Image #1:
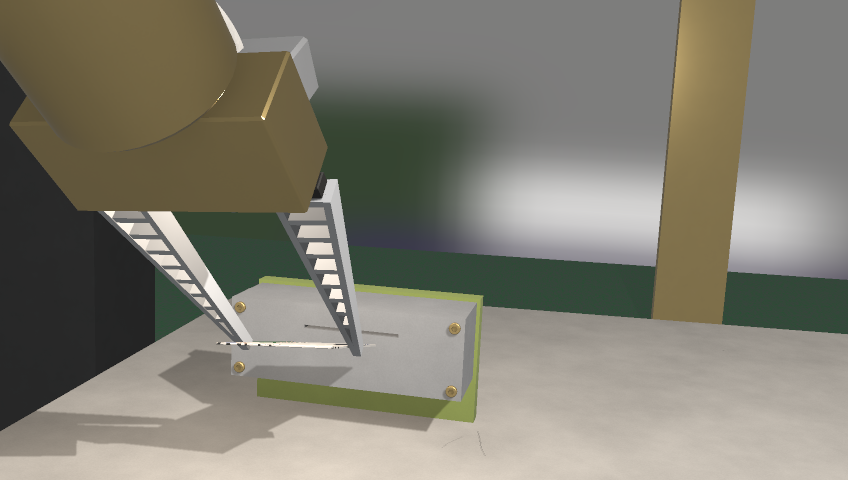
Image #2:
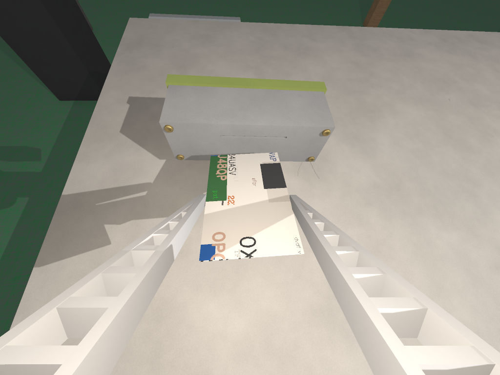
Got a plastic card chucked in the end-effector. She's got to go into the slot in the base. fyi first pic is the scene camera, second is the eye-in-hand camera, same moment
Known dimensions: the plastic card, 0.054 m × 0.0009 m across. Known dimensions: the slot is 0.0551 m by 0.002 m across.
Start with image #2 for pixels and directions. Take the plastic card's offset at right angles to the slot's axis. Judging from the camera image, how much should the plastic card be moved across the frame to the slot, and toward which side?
8.7 mm toward the right
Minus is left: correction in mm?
8.7 mm
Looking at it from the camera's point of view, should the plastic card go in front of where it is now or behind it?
front
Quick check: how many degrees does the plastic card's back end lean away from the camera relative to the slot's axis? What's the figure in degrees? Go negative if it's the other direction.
-14
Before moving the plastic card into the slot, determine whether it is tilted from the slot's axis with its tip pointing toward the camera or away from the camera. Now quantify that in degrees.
Away, 14°
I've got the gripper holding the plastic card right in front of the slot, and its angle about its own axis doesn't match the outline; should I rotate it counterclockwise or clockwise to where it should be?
Rotate it 4° clockwise.
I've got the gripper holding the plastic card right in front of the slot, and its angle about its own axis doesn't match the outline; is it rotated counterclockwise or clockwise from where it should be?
It's rotated 4° counterclockwise from where it should be.
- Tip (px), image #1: (328,343)
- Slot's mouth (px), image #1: (350,331)
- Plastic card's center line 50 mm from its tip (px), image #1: (298,344)
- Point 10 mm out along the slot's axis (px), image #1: (345,335)
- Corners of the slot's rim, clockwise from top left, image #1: (304,324), (398,334), (397,337), (304,328)
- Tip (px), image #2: (244,154)
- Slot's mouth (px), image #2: (254,136)
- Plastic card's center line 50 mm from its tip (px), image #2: (248,202)
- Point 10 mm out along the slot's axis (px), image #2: (254,146)
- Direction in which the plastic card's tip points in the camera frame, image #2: [-0.07, -0.74, 0.67]
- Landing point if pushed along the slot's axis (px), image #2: (243,140)
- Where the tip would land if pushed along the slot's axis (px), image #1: (336,337)
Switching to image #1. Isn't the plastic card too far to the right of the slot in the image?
No
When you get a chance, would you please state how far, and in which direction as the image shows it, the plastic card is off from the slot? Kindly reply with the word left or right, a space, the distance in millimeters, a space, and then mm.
left 8.6 mm
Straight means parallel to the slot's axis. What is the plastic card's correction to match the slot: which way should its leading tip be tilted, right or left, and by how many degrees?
Right, 2 degrees
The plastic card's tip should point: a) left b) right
b
